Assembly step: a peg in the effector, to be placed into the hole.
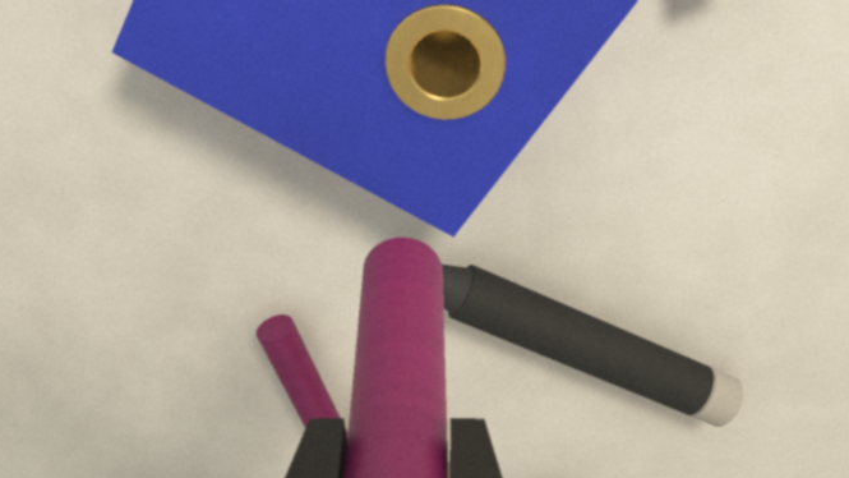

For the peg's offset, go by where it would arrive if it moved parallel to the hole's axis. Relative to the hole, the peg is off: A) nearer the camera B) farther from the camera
A
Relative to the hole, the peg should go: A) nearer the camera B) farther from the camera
B
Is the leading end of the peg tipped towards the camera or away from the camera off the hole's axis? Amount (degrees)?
away, 6.0 degrees
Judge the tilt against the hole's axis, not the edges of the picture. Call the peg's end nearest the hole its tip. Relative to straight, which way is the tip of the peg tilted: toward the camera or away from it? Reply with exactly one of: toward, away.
away
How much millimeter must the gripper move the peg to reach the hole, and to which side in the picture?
4.2 mm to the right
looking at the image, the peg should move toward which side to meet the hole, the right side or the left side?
the right side
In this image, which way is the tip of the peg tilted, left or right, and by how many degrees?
Left, 2.7 degrees
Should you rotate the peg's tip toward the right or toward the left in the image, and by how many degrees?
Toward the right, 2.7°
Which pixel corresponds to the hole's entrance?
(445, 66)
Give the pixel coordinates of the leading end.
(402, 272)
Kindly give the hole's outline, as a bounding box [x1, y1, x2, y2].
[409, 31, 480, 98]
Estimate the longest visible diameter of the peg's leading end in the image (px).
80 px
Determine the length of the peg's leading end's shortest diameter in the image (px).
68 px
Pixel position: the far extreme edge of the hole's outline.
(441, 98)
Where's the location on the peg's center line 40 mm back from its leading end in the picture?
(398, 430)
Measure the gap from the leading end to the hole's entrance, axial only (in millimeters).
87.0 mm
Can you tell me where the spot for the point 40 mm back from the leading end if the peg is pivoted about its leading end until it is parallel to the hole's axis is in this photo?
(382, 451)
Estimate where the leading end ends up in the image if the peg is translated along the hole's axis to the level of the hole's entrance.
(429, 41)
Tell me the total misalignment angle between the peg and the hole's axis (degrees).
6.6 degrees
